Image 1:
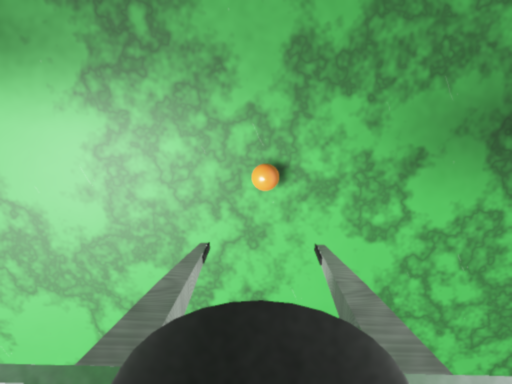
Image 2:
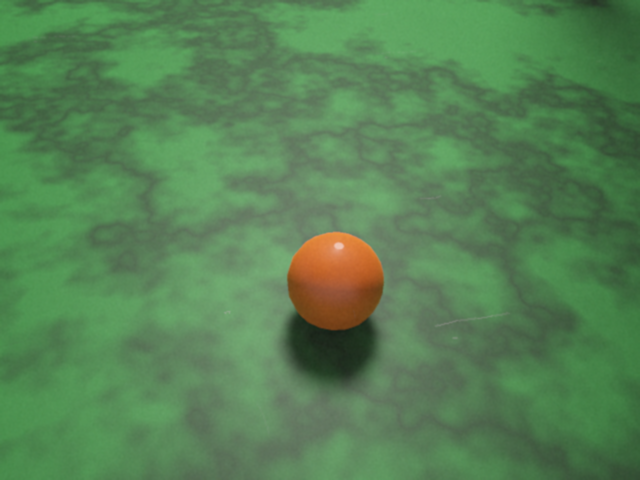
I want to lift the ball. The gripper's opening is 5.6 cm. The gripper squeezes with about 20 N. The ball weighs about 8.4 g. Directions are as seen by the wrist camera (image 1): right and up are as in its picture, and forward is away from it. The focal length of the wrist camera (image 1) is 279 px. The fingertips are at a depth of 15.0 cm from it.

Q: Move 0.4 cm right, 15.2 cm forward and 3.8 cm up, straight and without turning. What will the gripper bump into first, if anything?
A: Nothing

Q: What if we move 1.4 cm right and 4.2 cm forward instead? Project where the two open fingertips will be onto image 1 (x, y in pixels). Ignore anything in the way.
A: (239, 233) and (321, 234)

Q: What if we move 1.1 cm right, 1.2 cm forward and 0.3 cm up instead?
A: (232, 235) and (328, 237)

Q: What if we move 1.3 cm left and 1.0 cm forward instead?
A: (190, 242) and (287, 243)

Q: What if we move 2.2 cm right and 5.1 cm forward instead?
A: (252, 232) and (330, 233)

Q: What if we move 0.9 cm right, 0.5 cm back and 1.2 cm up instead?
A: (225, 223) and (332, 225)

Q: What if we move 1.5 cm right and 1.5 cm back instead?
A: (235, 251) and (351, 253)

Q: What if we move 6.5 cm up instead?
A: (210, 124) and (314, 125)

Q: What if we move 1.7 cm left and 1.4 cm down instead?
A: (179, 271) and (282, 272)
